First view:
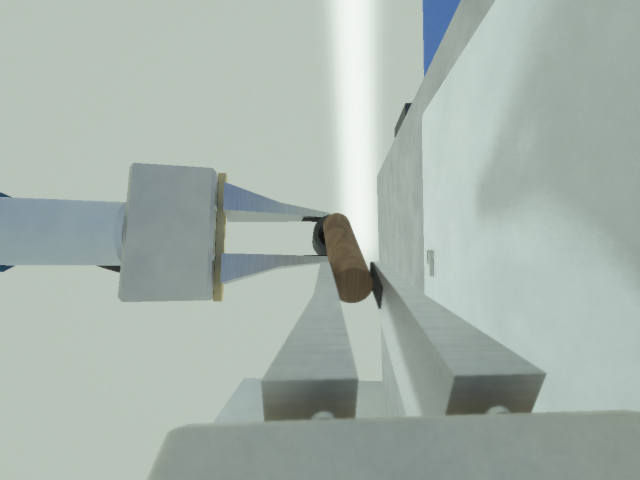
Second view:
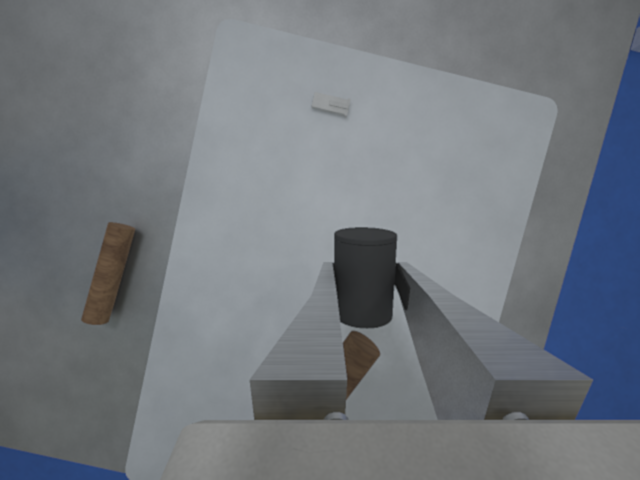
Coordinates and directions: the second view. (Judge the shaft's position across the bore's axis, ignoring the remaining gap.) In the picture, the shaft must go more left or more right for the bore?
More left

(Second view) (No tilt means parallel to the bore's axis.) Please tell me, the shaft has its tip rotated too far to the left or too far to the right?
Too far to the right.

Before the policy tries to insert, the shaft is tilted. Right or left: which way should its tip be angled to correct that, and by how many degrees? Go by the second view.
Left, 32 degrees

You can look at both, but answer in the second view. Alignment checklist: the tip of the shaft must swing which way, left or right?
left

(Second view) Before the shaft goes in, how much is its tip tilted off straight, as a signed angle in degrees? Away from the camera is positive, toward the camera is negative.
+6°

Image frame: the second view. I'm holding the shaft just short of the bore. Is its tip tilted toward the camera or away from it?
Away from the camera.

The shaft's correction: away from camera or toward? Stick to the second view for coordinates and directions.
Toward the camera.

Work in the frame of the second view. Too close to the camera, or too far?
Too far.
